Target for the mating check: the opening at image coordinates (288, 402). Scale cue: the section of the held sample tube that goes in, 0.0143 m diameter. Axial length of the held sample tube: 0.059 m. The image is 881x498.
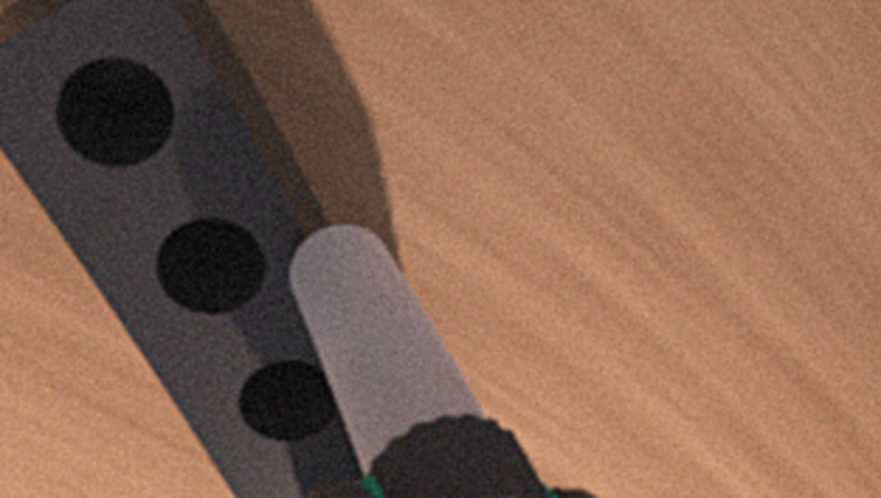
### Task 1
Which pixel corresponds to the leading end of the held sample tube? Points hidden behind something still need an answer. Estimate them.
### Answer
(338, 268)
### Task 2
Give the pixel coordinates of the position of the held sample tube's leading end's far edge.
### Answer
(344, 308)
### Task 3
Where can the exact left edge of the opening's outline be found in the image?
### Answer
(238, 409)
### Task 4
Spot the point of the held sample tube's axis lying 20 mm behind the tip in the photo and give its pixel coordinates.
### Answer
(377, 343)
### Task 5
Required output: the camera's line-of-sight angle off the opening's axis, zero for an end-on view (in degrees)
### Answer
36°
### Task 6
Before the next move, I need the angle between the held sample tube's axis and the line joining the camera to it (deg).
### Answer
30°
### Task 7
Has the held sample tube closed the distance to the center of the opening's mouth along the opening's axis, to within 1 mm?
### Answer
yes
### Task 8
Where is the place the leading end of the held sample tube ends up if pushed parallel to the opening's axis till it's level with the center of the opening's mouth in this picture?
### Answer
(338, 265)
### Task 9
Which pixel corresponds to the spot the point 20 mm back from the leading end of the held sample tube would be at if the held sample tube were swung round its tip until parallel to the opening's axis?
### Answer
(356, 346)
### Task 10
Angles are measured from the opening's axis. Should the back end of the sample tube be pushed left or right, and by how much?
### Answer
Left, 7°
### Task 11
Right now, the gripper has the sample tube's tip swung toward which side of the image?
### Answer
Left
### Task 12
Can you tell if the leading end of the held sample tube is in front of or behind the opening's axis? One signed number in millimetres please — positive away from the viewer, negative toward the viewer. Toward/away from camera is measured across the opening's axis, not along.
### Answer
-22.0
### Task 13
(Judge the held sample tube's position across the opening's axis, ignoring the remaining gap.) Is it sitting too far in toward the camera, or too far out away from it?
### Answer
Too far in toward the camera
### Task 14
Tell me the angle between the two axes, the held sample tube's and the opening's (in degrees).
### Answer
7°
